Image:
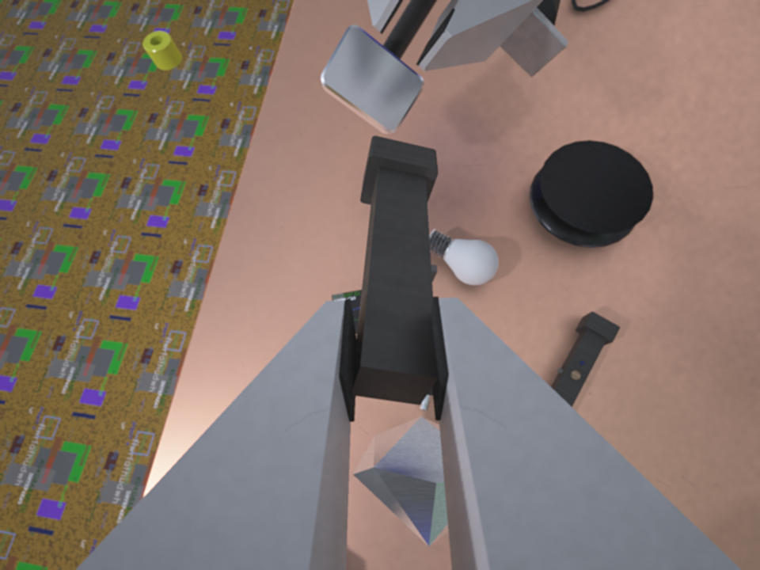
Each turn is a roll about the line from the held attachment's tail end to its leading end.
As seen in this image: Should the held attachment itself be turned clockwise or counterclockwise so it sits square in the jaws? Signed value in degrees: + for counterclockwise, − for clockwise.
14.4

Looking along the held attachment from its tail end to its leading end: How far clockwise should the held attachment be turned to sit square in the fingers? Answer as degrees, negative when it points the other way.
-14.4

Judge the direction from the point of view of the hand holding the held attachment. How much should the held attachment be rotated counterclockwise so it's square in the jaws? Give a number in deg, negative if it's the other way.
14.4

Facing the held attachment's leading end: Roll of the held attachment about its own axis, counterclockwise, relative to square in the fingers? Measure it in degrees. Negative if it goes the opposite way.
14.4
